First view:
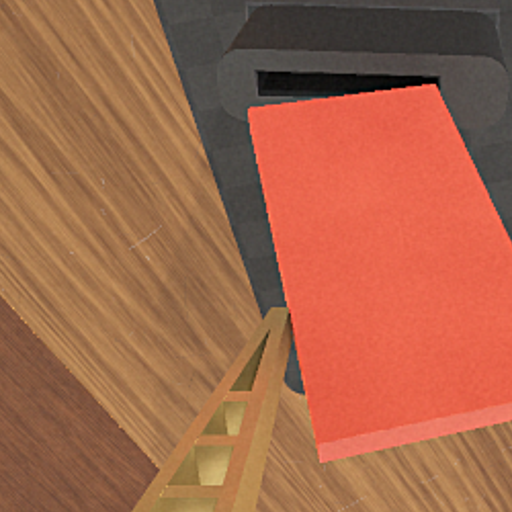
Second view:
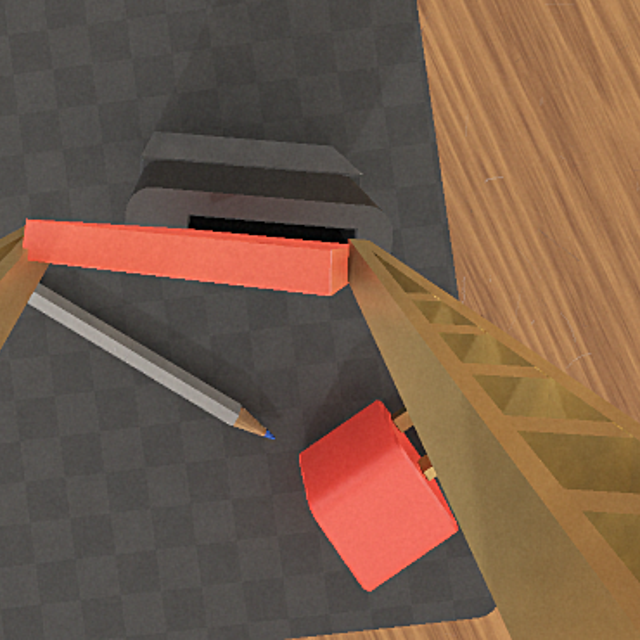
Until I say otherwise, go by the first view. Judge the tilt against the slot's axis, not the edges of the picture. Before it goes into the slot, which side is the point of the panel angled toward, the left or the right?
It's angled toward the left.

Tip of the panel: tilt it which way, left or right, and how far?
19° to the right

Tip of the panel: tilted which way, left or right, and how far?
19° to the left

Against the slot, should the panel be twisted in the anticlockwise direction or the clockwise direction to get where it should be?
clockwise

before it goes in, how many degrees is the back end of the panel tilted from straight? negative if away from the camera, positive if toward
-11°

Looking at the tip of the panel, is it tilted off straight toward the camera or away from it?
Toward

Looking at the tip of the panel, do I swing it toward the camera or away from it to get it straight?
Away
